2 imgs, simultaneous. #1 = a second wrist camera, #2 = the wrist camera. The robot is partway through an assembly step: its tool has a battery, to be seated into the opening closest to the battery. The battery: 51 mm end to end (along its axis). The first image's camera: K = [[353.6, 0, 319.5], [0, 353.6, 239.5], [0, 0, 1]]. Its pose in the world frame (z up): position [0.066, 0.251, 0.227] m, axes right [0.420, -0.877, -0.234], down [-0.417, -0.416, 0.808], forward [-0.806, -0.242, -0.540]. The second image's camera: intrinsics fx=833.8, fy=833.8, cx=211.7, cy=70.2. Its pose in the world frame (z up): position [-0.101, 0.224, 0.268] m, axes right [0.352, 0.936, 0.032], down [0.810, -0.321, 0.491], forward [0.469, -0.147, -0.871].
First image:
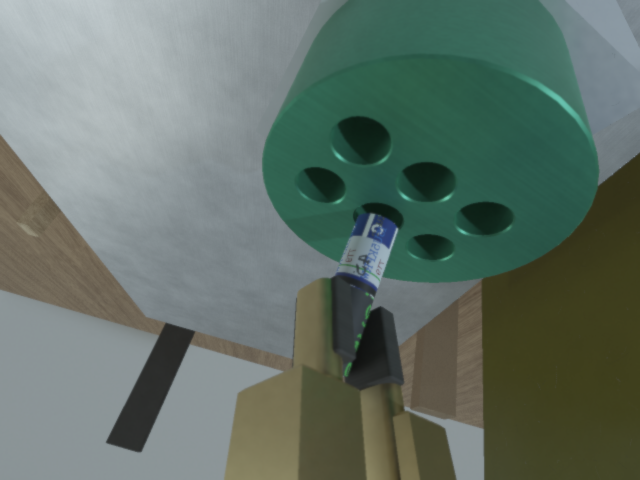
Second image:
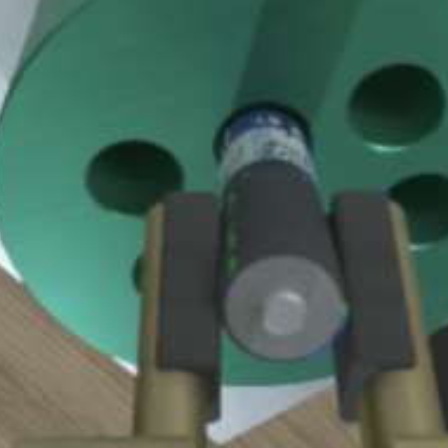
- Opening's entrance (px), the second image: (263,145)
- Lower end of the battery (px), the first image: (377,223)
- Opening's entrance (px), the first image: (378,219)
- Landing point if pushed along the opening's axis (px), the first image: (378,219)
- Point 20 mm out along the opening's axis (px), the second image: (275,221)
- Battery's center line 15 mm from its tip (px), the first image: (363,262)

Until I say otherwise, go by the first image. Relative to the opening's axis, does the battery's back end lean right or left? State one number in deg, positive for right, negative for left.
-9

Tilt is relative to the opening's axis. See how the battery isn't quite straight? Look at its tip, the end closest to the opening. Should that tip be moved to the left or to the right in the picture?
Left
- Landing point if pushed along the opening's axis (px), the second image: (262,145)
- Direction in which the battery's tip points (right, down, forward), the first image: [0.37, -0.87, 0.33]

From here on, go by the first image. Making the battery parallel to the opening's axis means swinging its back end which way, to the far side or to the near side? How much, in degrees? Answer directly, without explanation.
12° to the near side

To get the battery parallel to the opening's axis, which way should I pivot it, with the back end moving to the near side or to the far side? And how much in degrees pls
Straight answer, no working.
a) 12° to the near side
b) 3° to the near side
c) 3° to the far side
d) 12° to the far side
a
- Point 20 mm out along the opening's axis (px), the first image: (368,269)
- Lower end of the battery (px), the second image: (263,150)
